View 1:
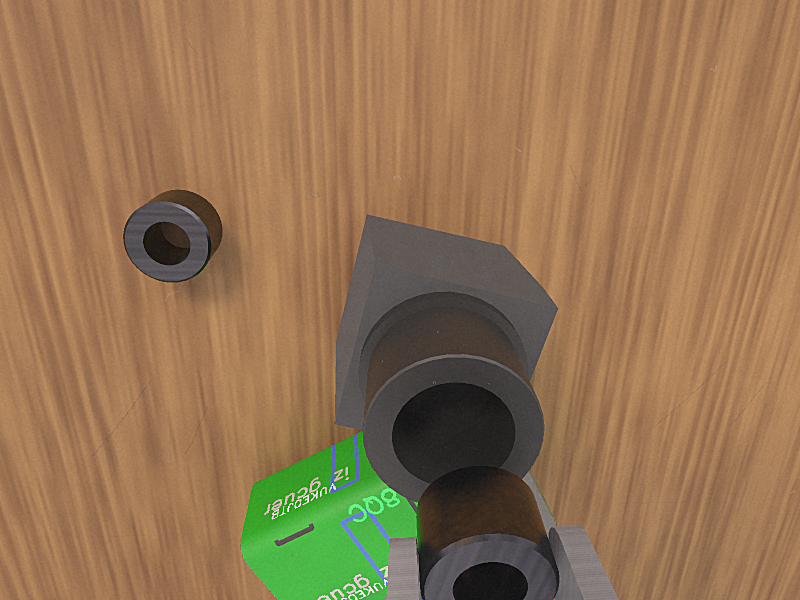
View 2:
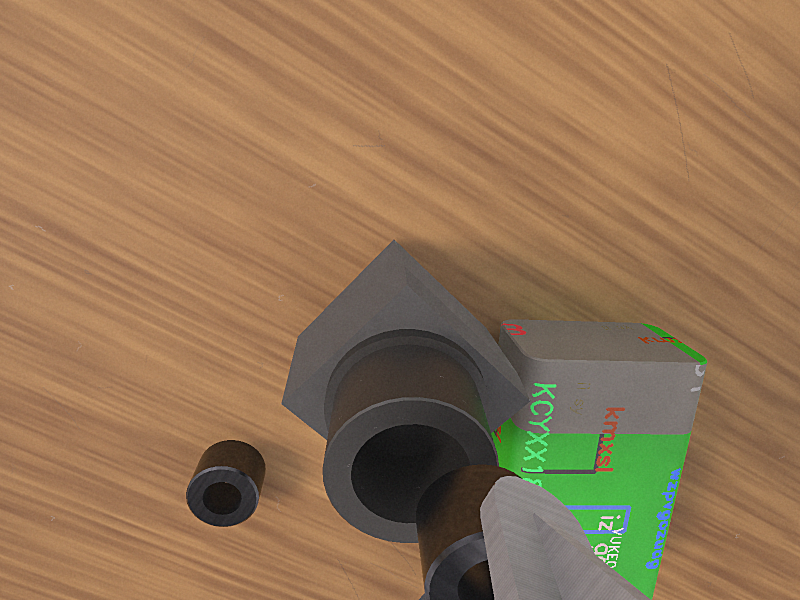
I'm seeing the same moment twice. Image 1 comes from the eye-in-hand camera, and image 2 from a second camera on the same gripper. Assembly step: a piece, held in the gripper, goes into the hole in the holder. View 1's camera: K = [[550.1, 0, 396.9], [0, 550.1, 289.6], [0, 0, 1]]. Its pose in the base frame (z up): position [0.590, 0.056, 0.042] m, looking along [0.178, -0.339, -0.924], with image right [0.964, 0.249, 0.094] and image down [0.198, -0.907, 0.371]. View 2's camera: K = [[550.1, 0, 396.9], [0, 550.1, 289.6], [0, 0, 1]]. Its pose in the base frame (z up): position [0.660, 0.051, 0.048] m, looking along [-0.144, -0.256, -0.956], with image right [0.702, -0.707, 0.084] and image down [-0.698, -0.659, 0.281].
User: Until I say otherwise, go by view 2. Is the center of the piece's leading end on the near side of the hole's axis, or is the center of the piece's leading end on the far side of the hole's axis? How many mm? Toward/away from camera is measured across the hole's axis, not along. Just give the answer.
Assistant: 3.9 mm to the far side
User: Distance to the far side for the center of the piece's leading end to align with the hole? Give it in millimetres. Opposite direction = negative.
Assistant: -3.9
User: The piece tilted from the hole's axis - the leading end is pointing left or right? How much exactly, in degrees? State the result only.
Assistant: 2.2° left
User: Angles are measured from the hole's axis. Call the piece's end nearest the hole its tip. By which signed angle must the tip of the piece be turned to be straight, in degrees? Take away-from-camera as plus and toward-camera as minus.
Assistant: +1.6°
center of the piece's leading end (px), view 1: (476, 513)
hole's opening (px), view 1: (453, 436)
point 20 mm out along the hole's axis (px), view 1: (467, 517)
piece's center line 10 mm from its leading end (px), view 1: (485, 561)
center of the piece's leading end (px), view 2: (475, 513)
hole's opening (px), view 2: (411, 475)
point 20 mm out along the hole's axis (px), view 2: (416, 561)
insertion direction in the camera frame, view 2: [-0.02, -0.34, 0.94]
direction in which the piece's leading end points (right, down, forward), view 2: [-0.06, -0.36, 0.93]
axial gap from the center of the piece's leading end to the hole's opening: 7.6 mm
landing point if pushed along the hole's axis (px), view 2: (469, 484)
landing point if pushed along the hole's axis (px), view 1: (470, 484)
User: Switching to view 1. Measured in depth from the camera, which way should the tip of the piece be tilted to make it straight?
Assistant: Away from the camera
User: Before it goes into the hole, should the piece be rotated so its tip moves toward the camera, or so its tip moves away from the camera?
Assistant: It should be rotated so its tip moves away from the camera.
